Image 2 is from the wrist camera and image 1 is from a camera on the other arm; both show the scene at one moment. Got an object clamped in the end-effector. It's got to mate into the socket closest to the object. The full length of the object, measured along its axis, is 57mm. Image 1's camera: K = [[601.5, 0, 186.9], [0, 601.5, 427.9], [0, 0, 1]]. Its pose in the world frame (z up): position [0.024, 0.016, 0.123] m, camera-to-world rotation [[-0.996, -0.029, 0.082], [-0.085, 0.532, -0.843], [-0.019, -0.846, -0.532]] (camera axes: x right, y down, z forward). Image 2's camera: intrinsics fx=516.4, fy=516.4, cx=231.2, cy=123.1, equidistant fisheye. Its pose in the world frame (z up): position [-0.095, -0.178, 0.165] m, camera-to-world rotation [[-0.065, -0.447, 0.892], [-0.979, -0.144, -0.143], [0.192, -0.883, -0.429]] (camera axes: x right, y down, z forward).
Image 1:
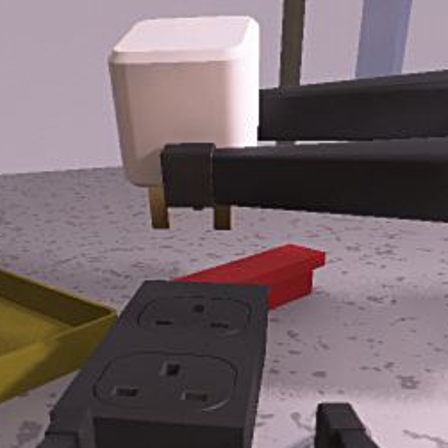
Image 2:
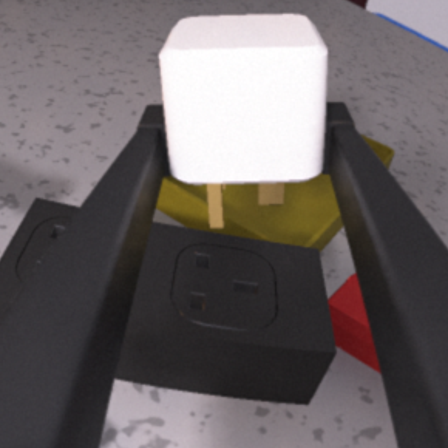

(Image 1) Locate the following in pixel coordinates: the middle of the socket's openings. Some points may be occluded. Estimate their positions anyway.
(194, 314)
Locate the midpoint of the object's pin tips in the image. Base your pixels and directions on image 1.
(196, 215)
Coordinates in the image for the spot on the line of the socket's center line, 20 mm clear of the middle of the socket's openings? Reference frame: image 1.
(194, 264)
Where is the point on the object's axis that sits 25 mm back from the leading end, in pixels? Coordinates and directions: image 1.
(192, 144)
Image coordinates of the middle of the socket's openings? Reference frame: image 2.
(225, 284)
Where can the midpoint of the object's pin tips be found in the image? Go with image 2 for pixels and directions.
(247, 202)
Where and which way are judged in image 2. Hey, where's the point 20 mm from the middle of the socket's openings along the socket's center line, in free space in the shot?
(236, 243)
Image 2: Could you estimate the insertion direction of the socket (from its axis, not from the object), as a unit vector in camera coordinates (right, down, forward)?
[-0.19, 0.88, 0.43]
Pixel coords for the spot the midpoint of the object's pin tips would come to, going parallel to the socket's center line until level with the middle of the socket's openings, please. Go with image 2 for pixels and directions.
(225, 286)
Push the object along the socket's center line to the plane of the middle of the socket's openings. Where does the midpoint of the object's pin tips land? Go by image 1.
(197, 314)
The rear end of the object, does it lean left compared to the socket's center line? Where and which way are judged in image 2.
Yes
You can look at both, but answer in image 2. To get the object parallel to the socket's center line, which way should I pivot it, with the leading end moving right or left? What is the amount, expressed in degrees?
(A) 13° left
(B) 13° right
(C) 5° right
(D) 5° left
A
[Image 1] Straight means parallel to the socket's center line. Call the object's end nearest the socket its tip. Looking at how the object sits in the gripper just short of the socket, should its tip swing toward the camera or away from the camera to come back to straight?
Its tip should swing 13° toward the camera.
